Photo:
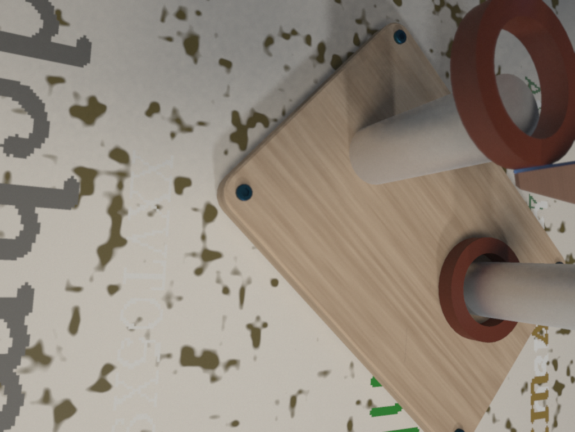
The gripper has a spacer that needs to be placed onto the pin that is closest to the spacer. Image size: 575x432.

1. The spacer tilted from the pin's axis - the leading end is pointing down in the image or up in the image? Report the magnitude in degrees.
Up, 1°

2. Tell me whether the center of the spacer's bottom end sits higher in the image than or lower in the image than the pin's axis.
Higher

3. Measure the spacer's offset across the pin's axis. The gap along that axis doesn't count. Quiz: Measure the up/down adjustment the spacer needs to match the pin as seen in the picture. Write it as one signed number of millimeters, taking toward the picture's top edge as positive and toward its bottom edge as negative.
-6 mm

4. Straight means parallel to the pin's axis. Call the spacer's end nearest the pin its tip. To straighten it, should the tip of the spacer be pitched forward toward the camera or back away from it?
The tip should be pitched back away from the camera.

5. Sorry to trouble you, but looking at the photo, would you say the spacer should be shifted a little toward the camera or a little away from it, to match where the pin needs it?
away
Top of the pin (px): (511, 114)
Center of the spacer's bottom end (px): (506, 86)
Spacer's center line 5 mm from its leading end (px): (530, 78)
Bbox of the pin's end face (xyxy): [482, 73, 539, 156]
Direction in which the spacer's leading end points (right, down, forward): [-0.51, 0.07, 0.86]
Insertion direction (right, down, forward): [-0.44, 0.06, 0.90]
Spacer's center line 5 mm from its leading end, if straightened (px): (528, 78)
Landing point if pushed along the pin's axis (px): (492, 91)
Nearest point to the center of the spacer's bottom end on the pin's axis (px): (526, 110)
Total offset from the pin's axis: 7 mm
